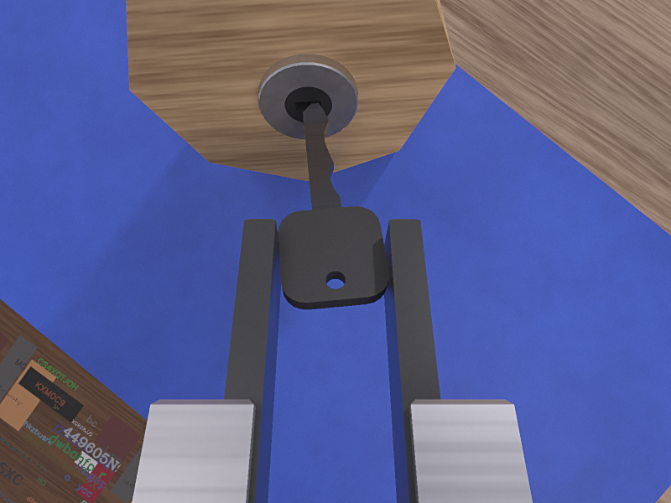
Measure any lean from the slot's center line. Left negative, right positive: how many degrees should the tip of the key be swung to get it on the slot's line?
4°

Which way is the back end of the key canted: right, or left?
It's canted right.

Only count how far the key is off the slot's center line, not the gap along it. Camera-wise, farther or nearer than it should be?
Nearer

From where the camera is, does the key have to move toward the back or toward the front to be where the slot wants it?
back

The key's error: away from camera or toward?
Toward the camera.

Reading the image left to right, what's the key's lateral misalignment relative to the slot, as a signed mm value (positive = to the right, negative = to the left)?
+2 mm

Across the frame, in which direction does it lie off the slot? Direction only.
right

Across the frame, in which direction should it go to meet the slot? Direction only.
left
